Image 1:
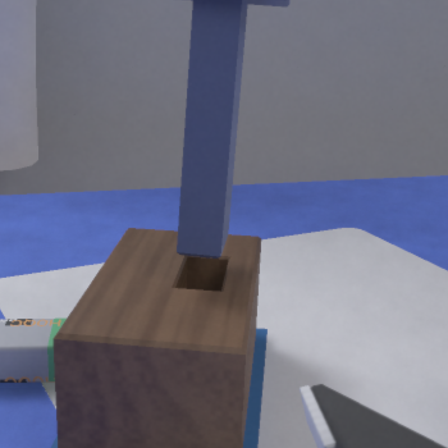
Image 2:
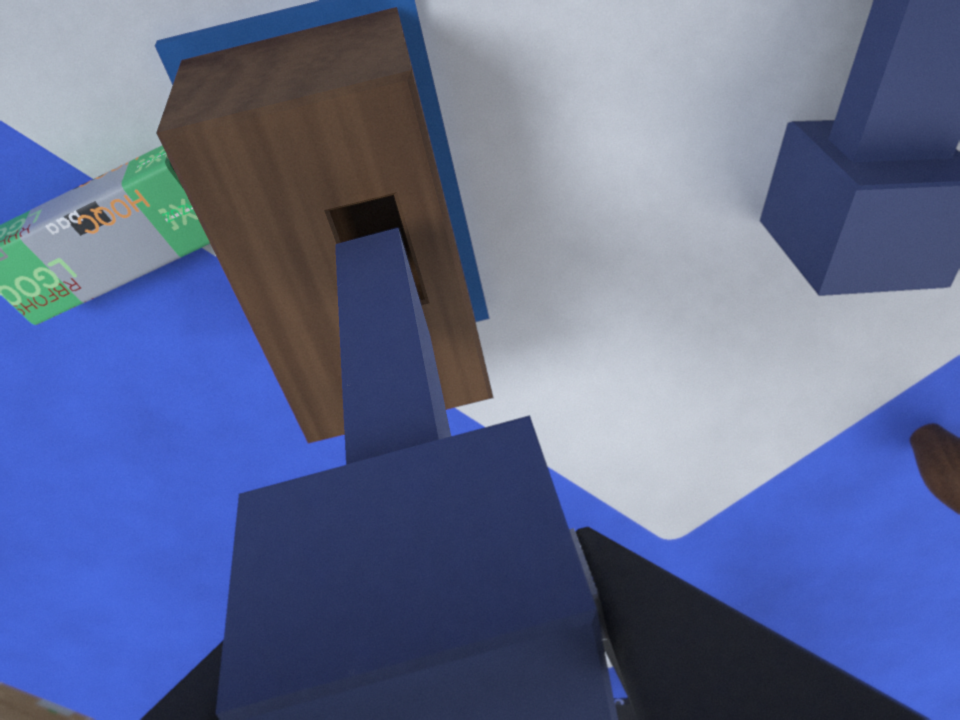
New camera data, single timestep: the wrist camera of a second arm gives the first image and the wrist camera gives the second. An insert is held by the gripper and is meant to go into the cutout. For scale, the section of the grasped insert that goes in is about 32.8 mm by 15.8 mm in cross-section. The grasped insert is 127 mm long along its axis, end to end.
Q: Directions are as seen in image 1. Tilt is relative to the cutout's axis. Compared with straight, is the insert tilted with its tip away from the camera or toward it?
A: It's tilted with its tip toward the camera.
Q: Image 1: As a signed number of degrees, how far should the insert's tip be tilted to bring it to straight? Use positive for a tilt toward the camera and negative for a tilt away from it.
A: -5°
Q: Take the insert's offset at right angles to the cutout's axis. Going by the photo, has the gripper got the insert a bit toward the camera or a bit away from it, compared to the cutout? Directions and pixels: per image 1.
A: A bit toward the camera, 2.2 mm.
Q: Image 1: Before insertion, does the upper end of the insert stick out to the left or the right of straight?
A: right
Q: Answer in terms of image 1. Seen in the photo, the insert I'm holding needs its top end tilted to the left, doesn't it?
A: Yes
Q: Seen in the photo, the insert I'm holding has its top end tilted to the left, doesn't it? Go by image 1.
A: No
